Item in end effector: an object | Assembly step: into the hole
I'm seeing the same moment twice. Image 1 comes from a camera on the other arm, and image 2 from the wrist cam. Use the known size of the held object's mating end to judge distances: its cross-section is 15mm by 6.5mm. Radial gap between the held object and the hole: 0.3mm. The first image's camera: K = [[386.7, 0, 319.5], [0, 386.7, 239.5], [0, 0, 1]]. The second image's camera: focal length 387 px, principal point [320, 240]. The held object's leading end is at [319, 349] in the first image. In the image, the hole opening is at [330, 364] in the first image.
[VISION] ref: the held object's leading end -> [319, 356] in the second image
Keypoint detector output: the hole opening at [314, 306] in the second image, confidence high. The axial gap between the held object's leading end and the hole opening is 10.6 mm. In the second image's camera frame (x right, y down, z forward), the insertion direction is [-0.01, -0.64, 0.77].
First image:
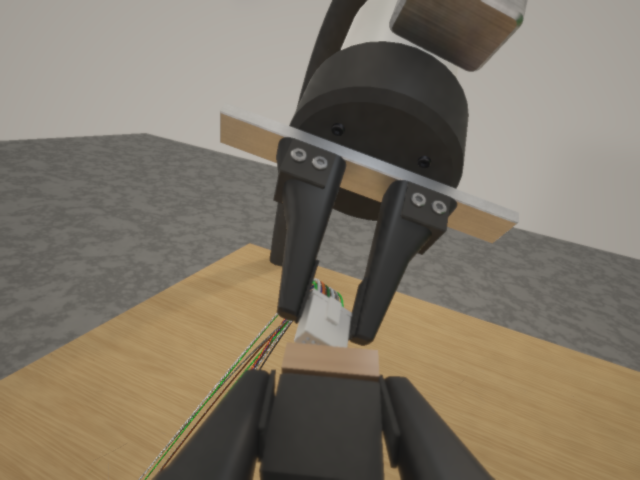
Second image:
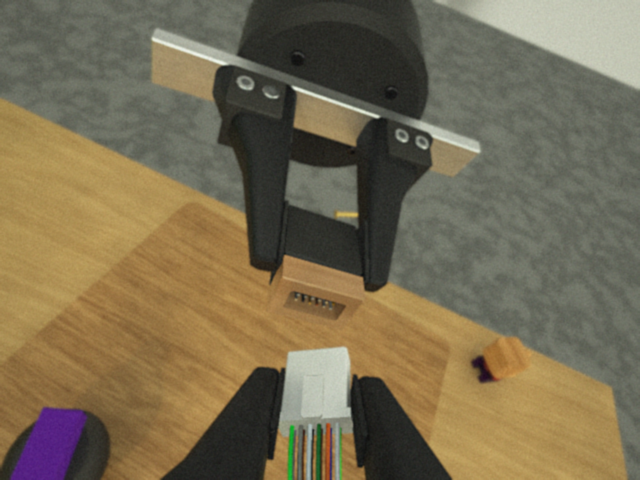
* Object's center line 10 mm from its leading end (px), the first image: [324, 324]
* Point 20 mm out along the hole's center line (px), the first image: [335, 312]
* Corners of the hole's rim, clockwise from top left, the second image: [291, 290], [347, 305], [336, 321], [282, 307]
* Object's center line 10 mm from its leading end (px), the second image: [317, 392]
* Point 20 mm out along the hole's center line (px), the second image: [314, 374]
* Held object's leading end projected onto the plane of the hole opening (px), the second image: [319, 323]
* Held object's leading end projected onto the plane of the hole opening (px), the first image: [316, 378]

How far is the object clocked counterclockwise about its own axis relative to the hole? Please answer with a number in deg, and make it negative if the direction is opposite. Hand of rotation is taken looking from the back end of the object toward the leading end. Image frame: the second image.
33

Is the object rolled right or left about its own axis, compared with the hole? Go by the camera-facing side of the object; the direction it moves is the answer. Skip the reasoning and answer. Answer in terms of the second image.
Left

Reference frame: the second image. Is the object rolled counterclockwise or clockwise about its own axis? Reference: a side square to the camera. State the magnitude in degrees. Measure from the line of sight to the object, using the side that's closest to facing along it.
13° counterclockwise

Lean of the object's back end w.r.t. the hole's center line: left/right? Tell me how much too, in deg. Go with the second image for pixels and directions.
3° left

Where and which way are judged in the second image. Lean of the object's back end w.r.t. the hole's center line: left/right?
Left

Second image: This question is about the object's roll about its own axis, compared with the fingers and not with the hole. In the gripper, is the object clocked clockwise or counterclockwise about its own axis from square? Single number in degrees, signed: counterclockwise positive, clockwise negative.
17

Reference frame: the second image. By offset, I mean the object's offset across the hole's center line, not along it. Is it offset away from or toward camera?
Away

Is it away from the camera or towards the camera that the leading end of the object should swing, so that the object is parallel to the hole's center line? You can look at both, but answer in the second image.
Towards
